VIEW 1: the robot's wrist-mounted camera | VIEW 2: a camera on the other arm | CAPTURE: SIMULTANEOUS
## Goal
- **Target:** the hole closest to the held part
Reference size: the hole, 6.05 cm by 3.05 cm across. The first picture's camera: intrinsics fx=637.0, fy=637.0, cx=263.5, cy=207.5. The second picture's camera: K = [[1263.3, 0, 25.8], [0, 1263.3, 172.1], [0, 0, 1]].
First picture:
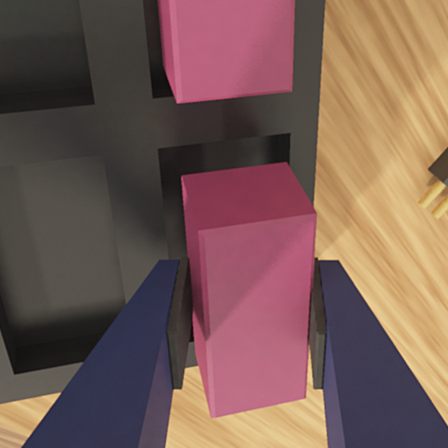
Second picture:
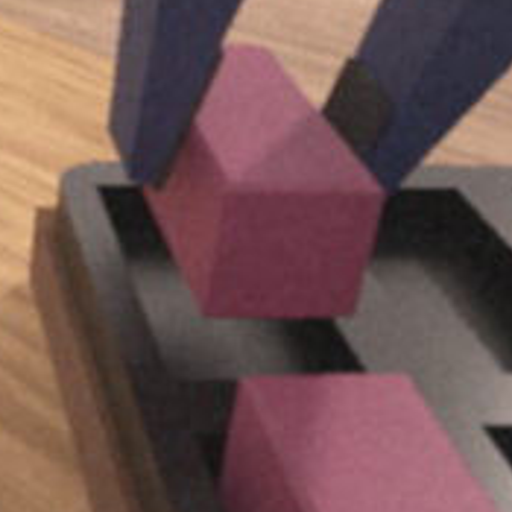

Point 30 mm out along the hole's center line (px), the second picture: (245, 107)
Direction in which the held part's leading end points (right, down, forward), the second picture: [-0.08, 0.89, 0.46]
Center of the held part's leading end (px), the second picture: (227, 230)
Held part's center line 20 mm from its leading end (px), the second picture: (247, 120)
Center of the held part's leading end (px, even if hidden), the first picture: (236, 263)
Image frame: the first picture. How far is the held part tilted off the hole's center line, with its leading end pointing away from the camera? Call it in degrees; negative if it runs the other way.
0
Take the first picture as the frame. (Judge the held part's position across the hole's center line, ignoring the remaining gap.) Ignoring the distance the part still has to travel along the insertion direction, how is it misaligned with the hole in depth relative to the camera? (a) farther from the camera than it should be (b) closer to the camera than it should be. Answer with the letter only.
b
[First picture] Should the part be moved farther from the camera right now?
Yes
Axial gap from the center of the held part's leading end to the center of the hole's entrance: 8.6 mm
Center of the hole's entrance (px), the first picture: (229, 247)
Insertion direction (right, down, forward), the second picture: [-0.08, 0.89, 0.45]
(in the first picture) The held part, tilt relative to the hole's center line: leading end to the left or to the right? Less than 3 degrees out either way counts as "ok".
ok
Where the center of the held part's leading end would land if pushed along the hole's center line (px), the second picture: (219, 275)
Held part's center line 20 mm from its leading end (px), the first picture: (257, 319)
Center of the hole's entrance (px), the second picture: (216, 269)
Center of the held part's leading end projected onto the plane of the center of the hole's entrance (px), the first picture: (228, 242)
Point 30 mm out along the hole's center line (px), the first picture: (258, 330)
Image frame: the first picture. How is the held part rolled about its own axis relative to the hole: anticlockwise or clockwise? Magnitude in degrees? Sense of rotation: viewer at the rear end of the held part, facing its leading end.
0 degrees
